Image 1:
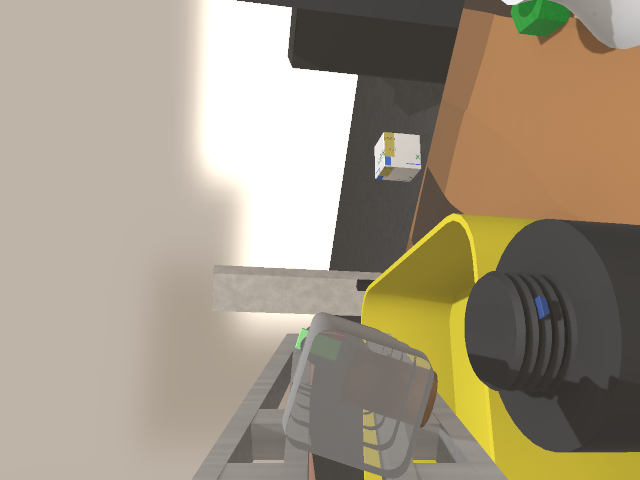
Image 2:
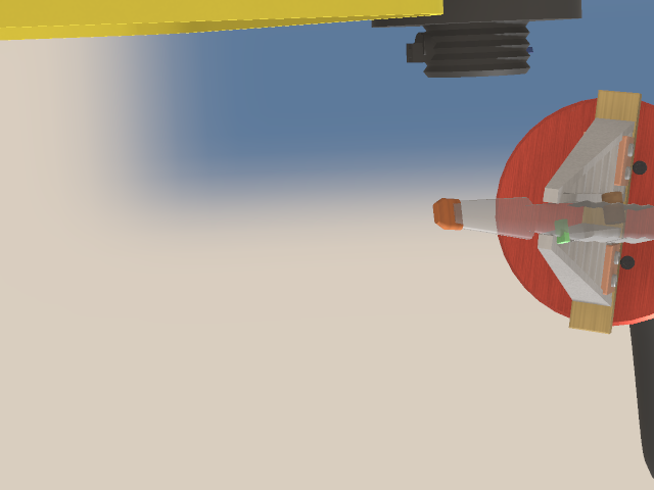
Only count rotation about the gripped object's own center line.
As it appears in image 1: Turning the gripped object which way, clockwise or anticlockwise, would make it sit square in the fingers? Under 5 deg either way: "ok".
Anticlockwise
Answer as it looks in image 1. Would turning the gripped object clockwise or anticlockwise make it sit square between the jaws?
Anticlockwise
